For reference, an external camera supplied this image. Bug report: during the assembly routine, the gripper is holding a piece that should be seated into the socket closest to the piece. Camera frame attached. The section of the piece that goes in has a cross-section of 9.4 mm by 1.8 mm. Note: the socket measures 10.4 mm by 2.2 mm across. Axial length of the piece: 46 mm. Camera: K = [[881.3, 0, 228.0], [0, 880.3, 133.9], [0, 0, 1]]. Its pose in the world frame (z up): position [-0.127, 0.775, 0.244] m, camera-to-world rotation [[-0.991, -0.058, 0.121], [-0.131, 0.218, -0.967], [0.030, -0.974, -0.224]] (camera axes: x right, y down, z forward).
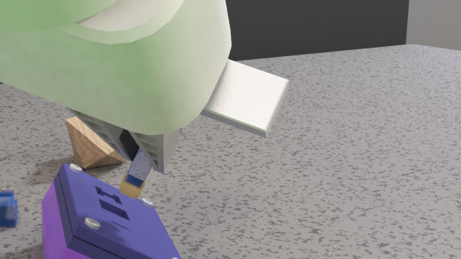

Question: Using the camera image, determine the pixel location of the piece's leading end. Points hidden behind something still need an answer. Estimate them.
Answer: (127, 195)
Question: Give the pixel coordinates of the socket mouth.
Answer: (120, 225)
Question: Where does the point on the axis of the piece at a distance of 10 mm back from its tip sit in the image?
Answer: (137, 174)
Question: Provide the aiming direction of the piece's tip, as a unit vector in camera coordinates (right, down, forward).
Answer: [-0.42, 0.91, 0.07]
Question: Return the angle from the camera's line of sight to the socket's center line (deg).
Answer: 77
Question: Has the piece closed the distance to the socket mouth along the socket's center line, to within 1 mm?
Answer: No
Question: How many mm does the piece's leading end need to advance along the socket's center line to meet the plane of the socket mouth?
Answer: 12 mm
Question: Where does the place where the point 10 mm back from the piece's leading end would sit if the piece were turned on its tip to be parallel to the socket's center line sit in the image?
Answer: (139, 175)
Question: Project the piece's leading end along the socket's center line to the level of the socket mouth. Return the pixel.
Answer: (113, 221)
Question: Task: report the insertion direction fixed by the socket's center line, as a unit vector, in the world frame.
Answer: [0.44, 0.18, -0.88]
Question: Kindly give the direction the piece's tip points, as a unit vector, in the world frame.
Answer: [0.37, 0.19, -0.91]
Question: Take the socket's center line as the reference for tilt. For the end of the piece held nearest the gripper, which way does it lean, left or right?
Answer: left
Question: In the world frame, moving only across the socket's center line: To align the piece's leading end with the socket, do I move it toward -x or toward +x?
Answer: -x
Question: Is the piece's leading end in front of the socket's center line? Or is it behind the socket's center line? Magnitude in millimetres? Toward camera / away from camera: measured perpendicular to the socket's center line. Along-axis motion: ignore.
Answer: 1 mm behind
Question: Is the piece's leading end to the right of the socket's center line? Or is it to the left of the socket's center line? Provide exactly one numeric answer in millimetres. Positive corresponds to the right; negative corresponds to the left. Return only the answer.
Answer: -3
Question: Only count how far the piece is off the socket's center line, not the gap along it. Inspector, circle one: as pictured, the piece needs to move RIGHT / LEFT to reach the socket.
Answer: Right
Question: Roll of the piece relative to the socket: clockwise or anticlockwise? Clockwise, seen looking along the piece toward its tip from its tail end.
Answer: Clockwise
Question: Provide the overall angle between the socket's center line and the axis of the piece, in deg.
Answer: 5
